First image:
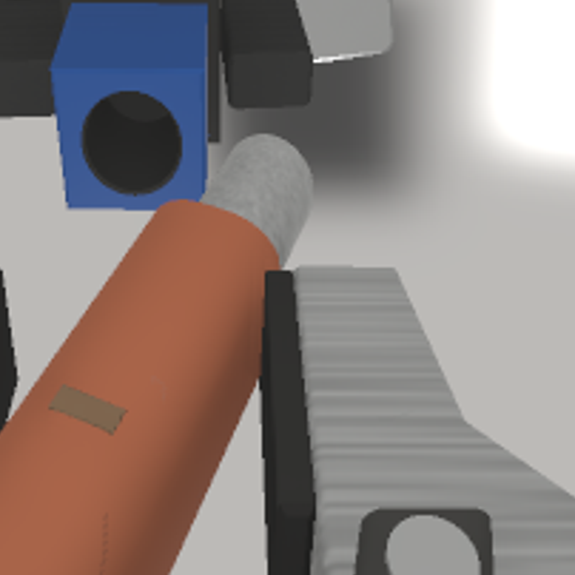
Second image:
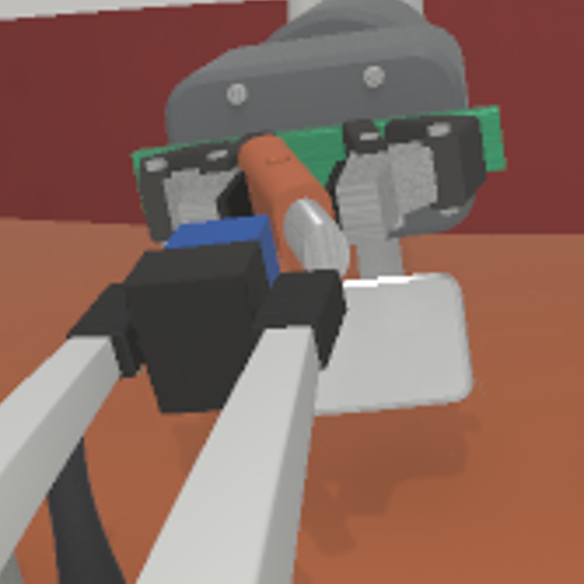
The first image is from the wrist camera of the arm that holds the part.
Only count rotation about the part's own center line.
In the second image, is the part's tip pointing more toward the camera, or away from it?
toward
